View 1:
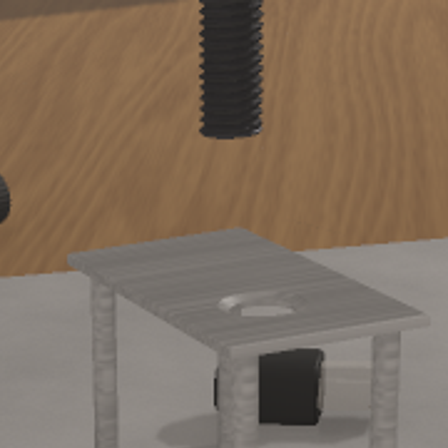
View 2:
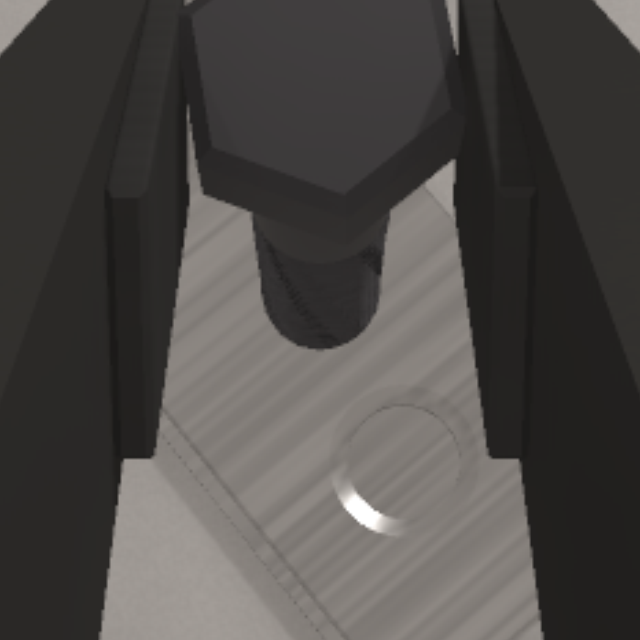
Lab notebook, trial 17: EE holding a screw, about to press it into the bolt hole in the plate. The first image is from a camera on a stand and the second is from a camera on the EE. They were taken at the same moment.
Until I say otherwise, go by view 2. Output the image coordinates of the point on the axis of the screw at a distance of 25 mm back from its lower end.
[320, 235]

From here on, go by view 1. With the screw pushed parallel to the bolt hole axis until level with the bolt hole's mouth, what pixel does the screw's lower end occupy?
[230, 283]

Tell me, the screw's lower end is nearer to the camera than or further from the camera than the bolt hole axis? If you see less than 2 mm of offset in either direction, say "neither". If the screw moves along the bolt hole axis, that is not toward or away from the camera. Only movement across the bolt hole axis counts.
Further

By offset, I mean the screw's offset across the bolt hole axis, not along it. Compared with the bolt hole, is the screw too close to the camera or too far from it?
Too far

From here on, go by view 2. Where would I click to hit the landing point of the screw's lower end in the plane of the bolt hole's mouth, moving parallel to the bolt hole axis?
[320, 345]

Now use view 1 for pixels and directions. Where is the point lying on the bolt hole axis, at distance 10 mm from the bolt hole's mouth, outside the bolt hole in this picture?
[263, 250]

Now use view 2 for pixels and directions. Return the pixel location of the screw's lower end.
[320, 293]

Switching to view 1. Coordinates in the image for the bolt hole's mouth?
[262, 303]

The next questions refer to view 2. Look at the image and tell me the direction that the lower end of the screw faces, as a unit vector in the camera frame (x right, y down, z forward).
[0.00, 0.34, 0.94]

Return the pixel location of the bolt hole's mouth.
[404, 460]

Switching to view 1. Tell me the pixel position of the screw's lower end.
[231, 132]

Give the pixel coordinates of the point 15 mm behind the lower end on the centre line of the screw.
[231, 49]

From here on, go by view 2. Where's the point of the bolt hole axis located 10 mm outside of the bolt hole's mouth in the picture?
[407, 447]

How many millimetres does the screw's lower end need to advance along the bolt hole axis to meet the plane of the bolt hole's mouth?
28.5 mm

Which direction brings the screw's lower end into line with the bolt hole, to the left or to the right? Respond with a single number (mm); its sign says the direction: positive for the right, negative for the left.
9.2

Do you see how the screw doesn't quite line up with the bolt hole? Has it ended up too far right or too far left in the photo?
It's ended up too far left.
